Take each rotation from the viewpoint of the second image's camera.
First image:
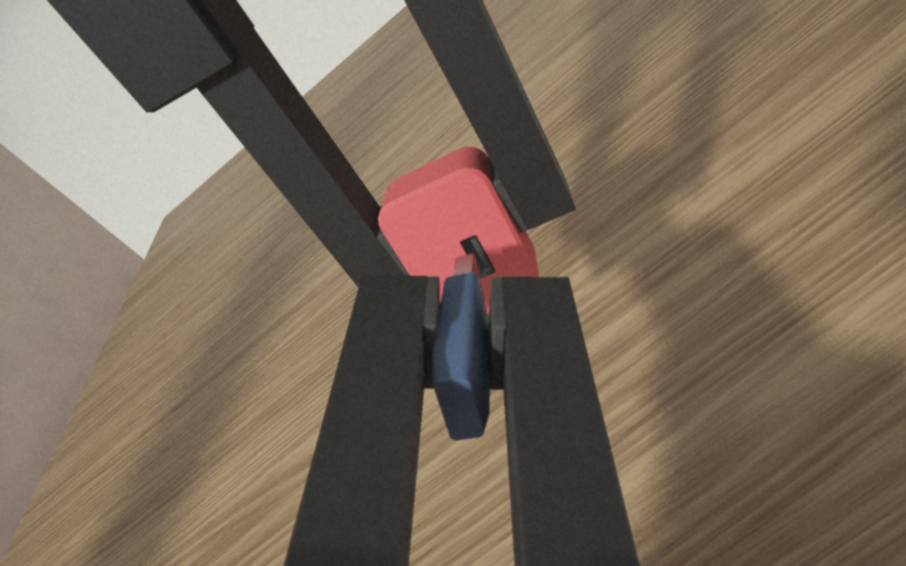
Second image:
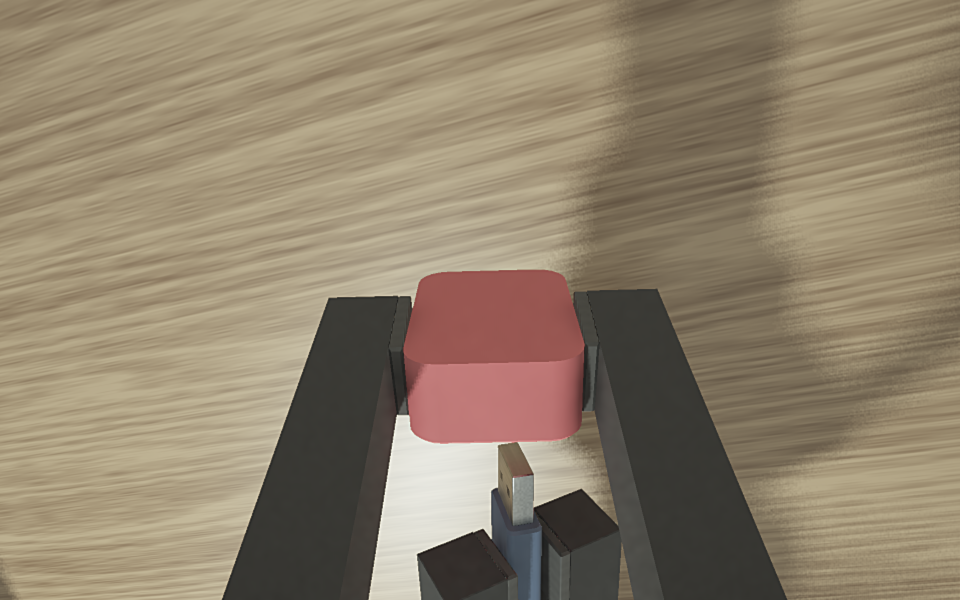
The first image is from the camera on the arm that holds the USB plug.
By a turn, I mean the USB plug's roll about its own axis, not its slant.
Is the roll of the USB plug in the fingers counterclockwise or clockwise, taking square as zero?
Clockwise
